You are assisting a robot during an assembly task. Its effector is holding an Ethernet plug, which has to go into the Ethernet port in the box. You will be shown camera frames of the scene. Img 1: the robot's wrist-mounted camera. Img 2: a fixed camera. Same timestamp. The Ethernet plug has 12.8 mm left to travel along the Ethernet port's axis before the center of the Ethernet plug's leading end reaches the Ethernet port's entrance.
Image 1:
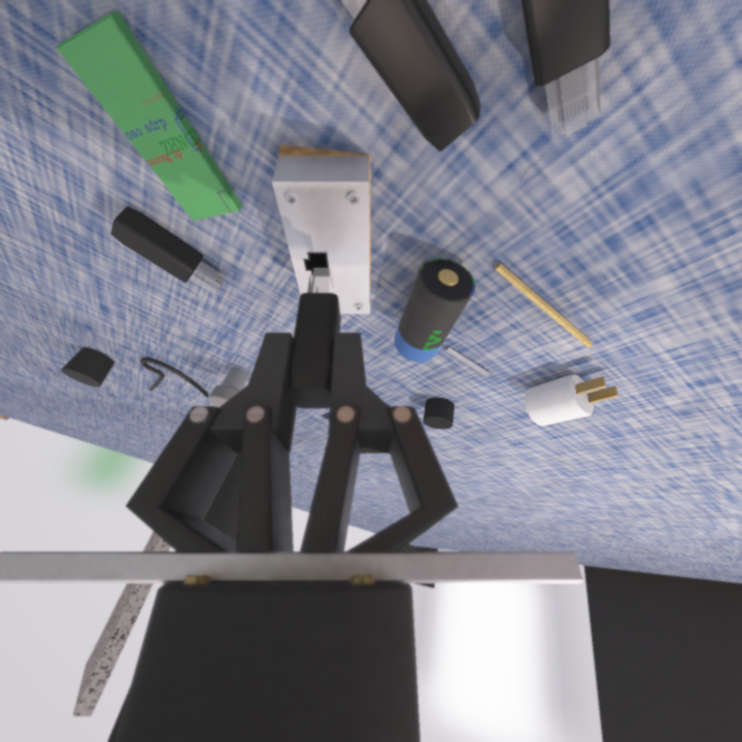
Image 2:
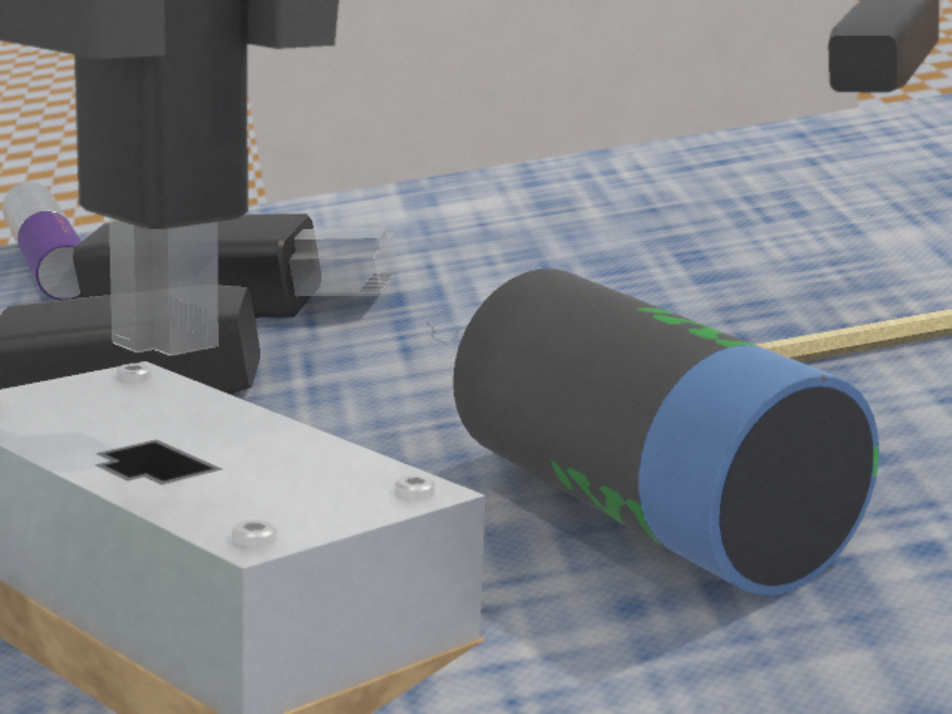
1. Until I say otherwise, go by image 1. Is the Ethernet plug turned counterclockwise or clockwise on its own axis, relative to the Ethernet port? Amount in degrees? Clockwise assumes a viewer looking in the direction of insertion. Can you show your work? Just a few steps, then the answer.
Across its tip, its midline runs from [313, 279] to [335, 279]
Matched to the Ethernet port, that would run from [313, 279] to [335, 279]
So it's rolled about 0°
=> 0°
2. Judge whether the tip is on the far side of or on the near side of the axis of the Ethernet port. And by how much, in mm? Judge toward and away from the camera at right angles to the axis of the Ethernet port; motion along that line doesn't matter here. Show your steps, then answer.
Image 1: tip at [324, 279], Ethernet port at [319, 264]
Image 2: tip at [165, 340], Ethernet port at [158, 461]
Let g be the gap along the axis, d the offset away from image 1's camera, and s the offset to the right in image 1
s ≈ 2.8 mm
In image 1 it looks 5.0 mm out along the axis: 0.66 g + 0.75 d - 0.01 s = 5.0
In image 2 it looks 13.8 mm out along the axis: 0.94 g - 0.31 d + 0.12 s = 13.8
Solving: g = 12.8 mm, d = -4.6 mm
=> 4.6 mm to the near side
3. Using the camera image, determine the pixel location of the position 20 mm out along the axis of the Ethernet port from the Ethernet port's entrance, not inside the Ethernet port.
[315, 299]
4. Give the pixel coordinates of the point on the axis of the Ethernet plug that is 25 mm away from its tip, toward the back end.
[319, 328]
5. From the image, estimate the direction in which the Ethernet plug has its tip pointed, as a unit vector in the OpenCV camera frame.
[0.00, -0.85, 0.52]
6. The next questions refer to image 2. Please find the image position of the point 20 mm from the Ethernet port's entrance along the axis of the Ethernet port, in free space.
[156, 291]
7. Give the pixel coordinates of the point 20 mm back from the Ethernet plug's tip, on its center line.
[162, 168]
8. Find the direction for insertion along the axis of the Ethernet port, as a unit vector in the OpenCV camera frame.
[-0.04, 0.96, 0.27]
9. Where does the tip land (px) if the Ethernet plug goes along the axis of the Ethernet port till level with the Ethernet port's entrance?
[166, 446]
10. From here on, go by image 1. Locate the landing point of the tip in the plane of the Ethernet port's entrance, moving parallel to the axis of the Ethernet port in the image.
[326, 257]
